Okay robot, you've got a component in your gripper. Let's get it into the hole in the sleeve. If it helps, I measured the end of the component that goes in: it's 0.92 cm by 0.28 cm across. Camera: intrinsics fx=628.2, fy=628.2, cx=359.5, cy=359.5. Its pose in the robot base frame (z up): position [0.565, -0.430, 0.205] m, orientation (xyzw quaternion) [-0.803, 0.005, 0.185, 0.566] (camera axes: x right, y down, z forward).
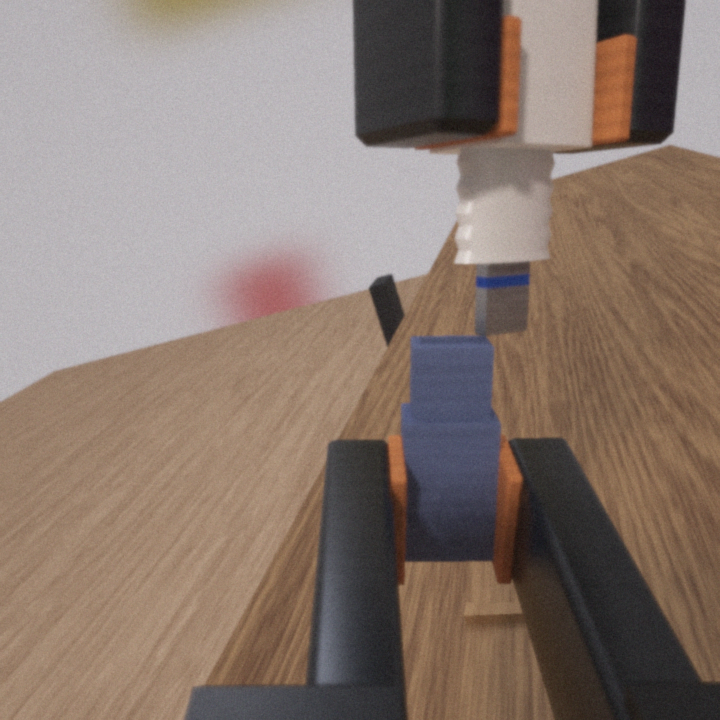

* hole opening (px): (451, 340)
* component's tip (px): (501, 332)
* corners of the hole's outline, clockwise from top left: (419, 337), (479, 336), (484, 343), (421, 343)
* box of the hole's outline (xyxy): [419, 336, 484, 343]
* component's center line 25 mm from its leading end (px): (506, 180)
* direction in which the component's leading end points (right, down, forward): [0.02, 0.97, 0.23]
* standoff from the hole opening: 1.2 mm
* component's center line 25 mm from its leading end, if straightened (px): (509, 180)
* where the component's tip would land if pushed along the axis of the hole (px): (500, 339)

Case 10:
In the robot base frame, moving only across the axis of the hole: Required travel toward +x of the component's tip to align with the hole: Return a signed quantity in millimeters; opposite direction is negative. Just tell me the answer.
-7.9

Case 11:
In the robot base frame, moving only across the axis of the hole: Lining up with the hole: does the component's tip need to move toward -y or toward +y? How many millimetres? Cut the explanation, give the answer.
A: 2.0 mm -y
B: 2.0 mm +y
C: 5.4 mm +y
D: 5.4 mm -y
A

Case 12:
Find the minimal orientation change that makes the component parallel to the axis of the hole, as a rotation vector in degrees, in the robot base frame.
[3, 1, -1]

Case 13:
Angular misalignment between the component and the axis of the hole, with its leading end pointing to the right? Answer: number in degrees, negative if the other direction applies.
1

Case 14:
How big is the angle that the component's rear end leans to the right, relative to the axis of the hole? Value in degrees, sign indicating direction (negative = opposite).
-1

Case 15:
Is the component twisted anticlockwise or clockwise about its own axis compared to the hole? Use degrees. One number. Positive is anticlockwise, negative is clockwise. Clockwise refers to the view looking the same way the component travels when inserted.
29

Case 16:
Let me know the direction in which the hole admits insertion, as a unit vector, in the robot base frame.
[-0.28, -0.08, -0.96]

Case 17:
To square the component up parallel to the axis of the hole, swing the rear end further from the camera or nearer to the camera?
nearer

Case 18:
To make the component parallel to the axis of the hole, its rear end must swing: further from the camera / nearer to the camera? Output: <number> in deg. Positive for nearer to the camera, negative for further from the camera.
3
